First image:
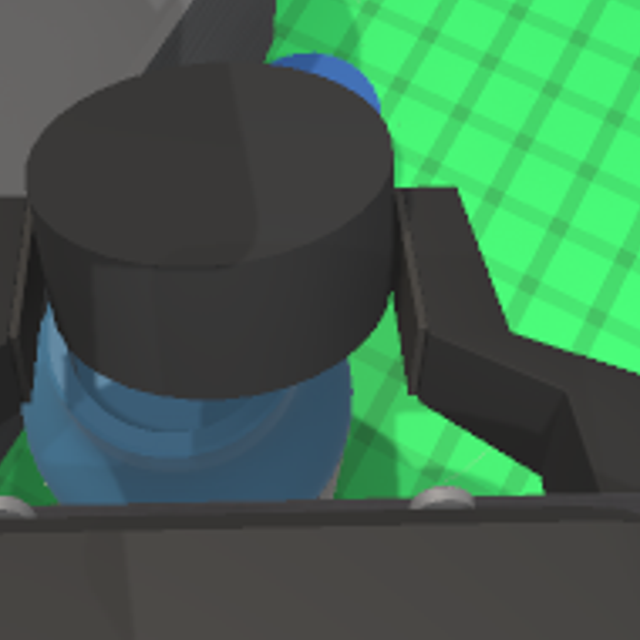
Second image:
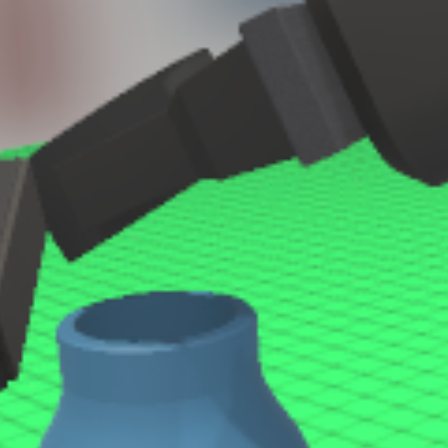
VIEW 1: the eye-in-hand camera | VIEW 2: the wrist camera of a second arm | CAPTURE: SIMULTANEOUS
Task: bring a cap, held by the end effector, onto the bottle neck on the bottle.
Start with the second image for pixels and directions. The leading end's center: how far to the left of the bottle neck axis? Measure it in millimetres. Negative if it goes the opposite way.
-3
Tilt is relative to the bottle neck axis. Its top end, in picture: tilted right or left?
left
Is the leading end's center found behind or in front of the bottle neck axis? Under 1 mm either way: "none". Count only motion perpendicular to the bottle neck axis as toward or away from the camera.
behind
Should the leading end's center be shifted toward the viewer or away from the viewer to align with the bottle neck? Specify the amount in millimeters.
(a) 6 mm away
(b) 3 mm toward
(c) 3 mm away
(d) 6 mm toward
d
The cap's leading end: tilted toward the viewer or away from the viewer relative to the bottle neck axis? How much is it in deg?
11° toward
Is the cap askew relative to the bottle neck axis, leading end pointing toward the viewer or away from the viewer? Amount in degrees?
11° toward
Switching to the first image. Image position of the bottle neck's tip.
(172, 328)
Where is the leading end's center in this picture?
(220, 282)
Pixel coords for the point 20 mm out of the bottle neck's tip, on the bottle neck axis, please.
(159, 273)
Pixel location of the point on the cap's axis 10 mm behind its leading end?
(213, 213)
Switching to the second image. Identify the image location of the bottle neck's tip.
(155, 316)
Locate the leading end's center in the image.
(166, 200)
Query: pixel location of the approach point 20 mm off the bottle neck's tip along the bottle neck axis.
(145, 200)
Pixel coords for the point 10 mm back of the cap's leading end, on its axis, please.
(134, 151)
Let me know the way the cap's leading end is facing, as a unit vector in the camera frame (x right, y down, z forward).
[0.53, 0.84, 0.10]
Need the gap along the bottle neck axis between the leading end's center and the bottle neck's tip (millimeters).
18
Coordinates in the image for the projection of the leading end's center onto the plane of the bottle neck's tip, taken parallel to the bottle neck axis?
(175, 305)
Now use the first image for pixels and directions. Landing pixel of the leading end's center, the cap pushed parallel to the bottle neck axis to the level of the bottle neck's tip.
(225, 332)
